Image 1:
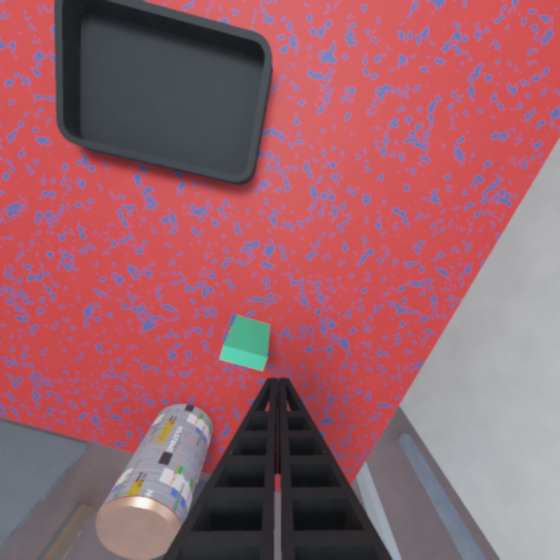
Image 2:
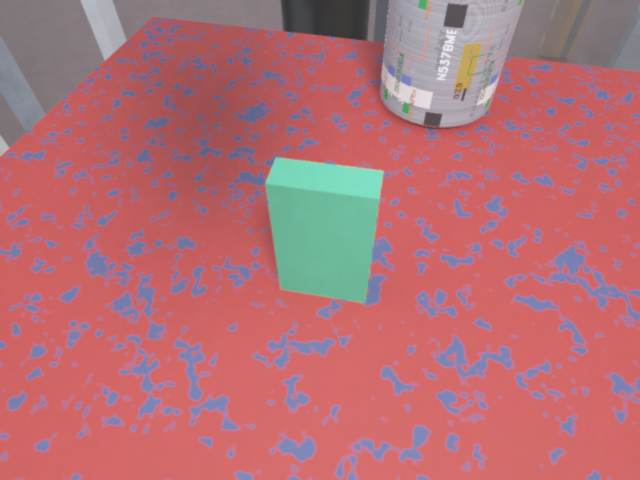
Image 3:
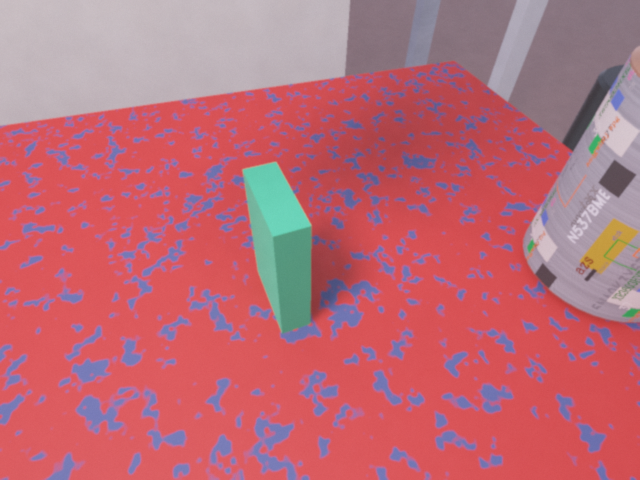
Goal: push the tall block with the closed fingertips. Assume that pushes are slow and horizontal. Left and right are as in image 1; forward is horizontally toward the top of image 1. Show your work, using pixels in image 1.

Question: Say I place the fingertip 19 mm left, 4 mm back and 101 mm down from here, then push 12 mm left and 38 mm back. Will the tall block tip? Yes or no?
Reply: Center of mass: [248, 339]
Path: [257, 311] to [245, 349]
The push is 52 mm up, and the edge of the base is 7 mm past the center of mass.
Tipping takes table friction over about 0.1, and most tables have more.
Answer: Yes
